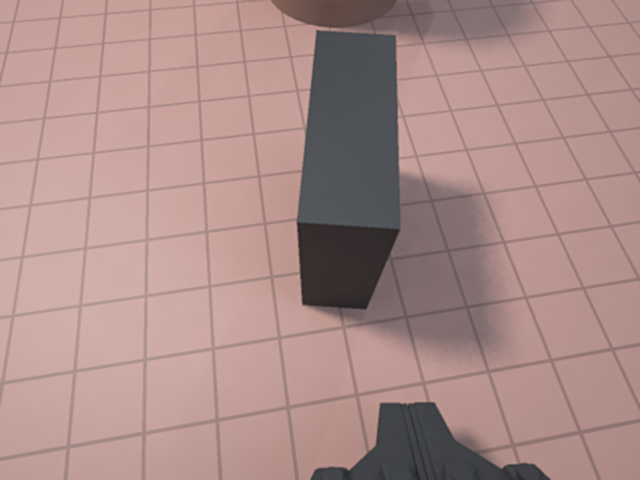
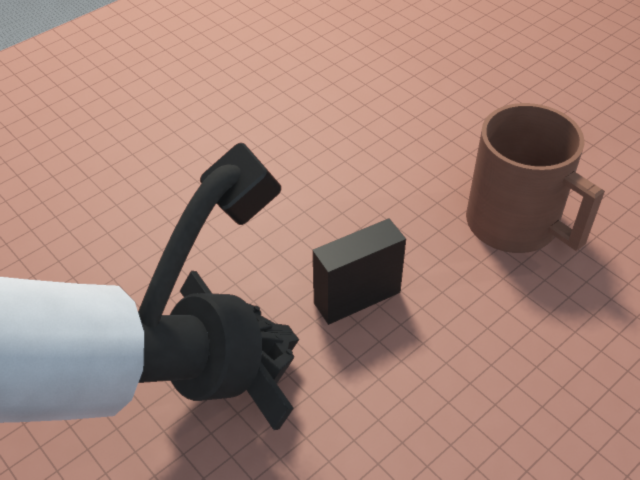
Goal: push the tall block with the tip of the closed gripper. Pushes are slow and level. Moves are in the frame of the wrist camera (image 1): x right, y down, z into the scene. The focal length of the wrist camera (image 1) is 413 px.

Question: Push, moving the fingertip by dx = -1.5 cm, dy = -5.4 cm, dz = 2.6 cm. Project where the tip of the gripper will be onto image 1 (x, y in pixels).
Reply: (346, 240)

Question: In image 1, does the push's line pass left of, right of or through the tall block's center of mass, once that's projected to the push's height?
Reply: Through it

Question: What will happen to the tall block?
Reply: It slides along with almost no turn.

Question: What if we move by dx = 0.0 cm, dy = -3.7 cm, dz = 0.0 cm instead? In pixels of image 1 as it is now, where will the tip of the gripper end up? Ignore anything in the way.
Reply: (403, 298)

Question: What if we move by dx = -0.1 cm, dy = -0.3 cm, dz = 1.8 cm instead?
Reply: (388, 395)

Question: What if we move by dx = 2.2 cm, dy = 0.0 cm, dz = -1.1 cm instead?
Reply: (496, 449)
